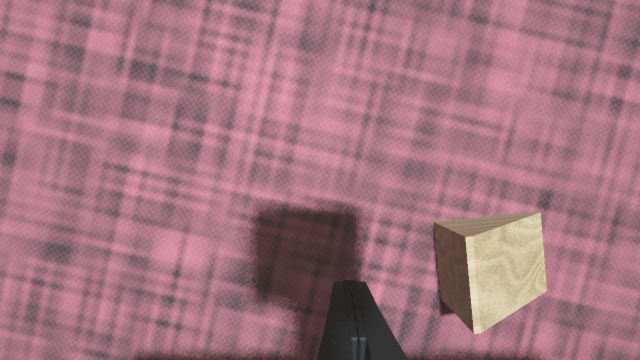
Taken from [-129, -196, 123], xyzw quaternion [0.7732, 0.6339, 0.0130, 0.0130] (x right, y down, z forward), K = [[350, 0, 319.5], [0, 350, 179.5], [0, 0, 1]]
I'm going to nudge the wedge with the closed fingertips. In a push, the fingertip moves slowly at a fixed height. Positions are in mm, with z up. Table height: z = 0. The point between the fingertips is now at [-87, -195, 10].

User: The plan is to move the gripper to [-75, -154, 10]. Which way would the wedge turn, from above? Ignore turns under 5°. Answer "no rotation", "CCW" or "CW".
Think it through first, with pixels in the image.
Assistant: The push goes from [348, 290] to [476, 303].
In the image, it goes mostly right.
The center of mass is at [487, 263].
The push's line passes below the center of mass.
Pushing right, below the center of mass, turns it counterclockwise.
Answer: CCW
